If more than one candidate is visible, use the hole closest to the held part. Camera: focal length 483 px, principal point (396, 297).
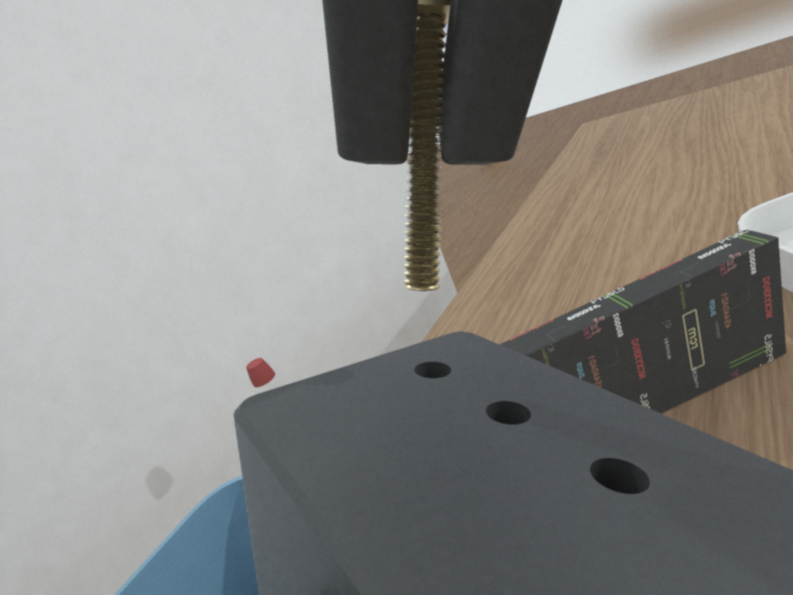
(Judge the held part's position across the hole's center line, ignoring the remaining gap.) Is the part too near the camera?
Yes
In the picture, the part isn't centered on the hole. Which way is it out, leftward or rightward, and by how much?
Leftward, 1.2 mm
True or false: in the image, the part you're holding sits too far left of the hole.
True
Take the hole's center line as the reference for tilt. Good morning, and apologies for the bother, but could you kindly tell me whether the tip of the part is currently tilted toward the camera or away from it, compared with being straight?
Toward
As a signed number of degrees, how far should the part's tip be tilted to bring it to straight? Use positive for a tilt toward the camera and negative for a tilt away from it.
-4°
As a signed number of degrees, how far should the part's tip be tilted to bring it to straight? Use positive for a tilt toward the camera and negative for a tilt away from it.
-4°
